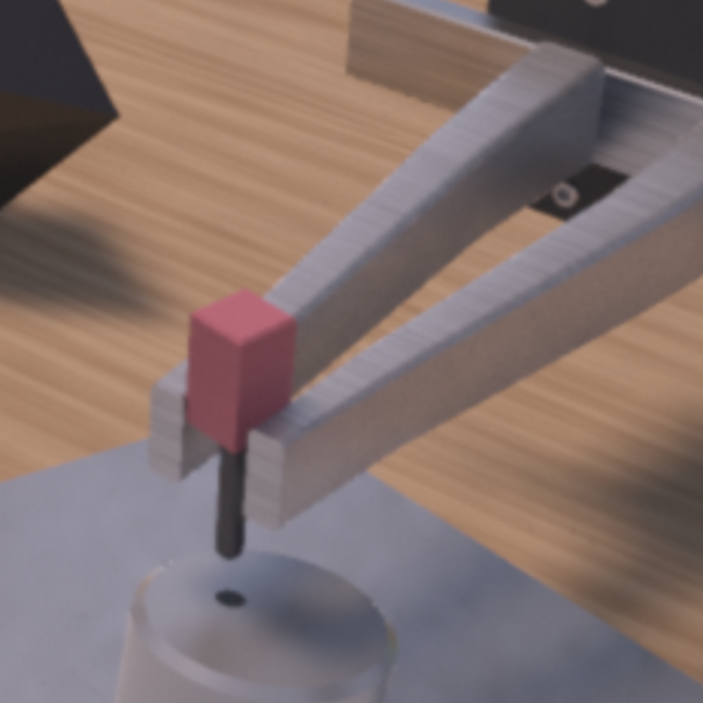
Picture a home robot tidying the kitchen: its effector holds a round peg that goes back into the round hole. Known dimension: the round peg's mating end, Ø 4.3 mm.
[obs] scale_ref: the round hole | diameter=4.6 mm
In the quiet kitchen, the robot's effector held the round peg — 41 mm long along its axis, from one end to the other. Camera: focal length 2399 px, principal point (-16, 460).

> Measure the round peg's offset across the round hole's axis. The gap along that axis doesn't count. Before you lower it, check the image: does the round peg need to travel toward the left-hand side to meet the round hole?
No
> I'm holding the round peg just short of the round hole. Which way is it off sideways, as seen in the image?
Left.
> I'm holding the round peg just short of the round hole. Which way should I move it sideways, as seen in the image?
Right.
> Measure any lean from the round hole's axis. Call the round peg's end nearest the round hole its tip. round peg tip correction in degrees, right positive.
-6
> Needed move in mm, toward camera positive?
2.3 mm
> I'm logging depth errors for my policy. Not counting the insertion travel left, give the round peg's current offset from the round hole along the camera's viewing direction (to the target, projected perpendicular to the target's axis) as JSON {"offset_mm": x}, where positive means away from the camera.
{"offset_mm": 2.3}
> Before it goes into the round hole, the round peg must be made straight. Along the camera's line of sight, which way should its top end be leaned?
Away from the camera
